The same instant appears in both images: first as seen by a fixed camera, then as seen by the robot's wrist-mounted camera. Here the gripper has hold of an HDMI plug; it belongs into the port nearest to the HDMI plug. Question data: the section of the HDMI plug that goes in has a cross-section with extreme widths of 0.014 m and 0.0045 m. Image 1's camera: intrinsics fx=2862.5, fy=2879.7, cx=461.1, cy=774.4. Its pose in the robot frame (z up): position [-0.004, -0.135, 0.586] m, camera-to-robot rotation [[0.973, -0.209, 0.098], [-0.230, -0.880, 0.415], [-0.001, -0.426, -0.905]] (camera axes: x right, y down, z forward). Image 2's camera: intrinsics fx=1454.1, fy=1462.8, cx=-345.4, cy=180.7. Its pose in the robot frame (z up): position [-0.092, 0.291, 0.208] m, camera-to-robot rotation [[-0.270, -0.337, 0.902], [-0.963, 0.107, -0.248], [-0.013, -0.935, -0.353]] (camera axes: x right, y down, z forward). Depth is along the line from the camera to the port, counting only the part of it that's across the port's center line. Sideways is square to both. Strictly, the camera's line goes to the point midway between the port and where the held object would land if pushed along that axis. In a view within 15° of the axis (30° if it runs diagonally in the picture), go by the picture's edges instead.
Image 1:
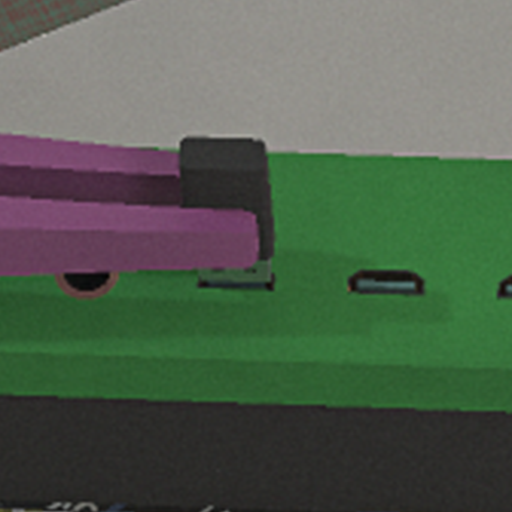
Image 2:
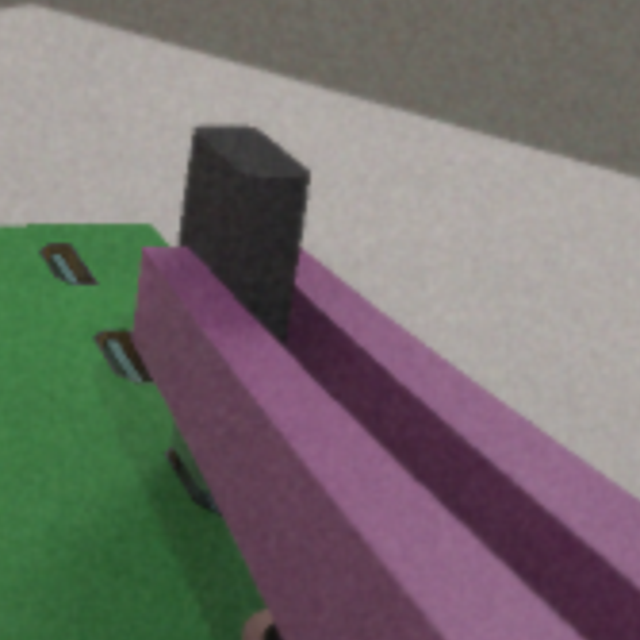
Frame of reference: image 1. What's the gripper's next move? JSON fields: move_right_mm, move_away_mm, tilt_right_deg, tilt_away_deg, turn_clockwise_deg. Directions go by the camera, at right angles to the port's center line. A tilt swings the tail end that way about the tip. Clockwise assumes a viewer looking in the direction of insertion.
{"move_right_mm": 0.0, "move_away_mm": -0.1, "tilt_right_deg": 0, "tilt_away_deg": 0, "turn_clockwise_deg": 0}
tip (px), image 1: (236, 272)
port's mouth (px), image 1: (236, 277)
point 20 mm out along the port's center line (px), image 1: (229, 215)
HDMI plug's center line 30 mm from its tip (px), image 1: (225, 178)
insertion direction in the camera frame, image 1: [0.00, 0.43, 0.90]
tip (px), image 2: (204, 467)
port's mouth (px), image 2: (204, 477)
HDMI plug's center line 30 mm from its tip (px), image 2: (240, 218)
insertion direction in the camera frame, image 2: [0.01, 0.94, 0.35]
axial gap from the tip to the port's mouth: 1.4 mm
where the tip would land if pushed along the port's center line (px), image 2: (203, 477)
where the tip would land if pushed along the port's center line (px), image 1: (236, 276)
